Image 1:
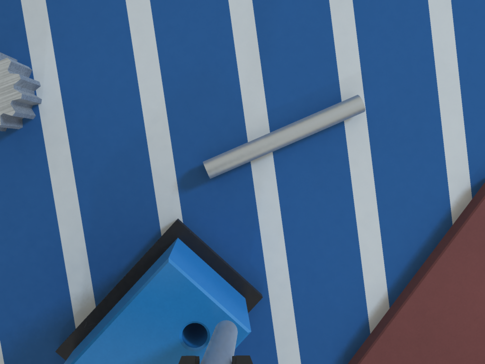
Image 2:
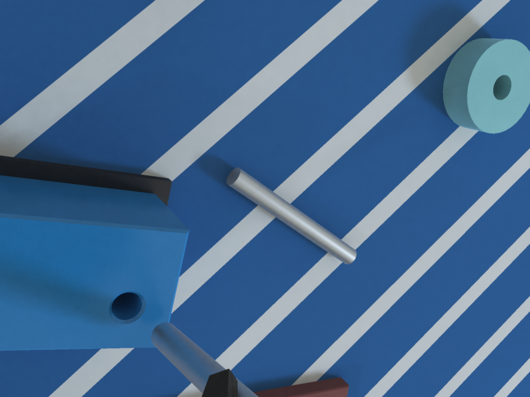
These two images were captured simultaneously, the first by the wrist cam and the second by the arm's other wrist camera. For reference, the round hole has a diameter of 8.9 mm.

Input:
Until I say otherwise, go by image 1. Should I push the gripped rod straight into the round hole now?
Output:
Not yet. Swing the gripped rod's rear end 5 degrees to the right and 9 degrees further from the camera, pivoting on its leading end. Shift the gripped rod 1.0 cm to the left and 0.4 cm further from the camera. Then slide it straight in.
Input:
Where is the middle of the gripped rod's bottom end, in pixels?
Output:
(226, 332)
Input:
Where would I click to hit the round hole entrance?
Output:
(194, 336)
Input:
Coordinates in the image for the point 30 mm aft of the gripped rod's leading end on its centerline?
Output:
(219, 354)
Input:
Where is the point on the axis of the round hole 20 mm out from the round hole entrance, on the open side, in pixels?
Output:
(191, 360)
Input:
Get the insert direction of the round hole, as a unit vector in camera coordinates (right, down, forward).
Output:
[-0.05, -0.07, 1.00]
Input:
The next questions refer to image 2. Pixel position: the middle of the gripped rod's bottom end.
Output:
(163, 335)
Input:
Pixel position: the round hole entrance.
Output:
(127, 307)
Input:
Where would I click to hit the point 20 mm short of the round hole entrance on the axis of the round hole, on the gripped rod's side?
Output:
(144, 342)
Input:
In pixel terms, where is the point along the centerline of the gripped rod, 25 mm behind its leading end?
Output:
(200, 369)
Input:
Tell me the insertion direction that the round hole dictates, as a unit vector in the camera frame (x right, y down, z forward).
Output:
[-0.43, -0.28, 0.86]
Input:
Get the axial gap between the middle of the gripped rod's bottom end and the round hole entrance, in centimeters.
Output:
0.7 cm
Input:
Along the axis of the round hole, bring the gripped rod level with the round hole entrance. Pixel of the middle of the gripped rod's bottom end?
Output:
(157, 323)
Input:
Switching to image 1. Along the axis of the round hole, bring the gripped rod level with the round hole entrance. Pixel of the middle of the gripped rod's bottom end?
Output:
(225, 324)
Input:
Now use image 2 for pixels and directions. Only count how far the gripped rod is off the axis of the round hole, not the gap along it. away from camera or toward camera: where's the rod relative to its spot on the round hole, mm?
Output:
away from camera, 10 mm
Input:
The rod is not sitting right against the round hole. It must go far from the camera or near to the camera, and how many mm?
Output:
Near to the camera, by 10 mm.
